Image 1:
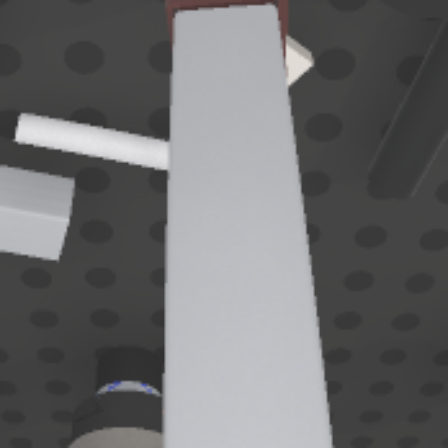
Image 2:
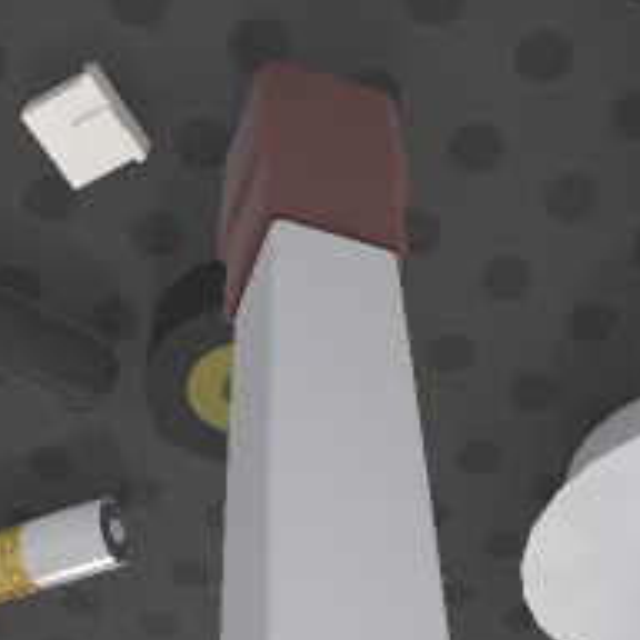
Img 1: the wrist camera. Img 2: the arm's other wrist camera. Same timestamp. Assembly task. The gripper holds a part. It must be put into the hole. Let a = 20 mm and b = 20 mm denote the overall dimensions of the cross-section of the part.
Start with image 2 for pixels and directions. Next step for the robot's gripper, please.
It's lined up and straight, so push it straight in.
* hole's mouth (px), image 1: x=228, y=45
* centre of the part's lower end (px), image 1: x=228, y=49
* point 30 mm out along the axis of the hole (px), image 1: x=232, y=135
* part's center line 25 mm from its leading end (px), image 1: x=232, y=123
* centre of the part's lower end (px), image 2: x=314, y=287
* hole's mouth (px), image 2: x=313, y=281
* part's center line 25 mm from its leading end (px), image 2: x=318, y=382
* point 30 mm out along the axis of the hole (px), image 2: x=317, y=397
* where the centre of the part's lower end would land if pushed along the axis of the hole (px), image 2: x=314, y=282
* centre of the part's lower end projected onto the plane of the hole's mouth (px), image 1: x=228, y=45
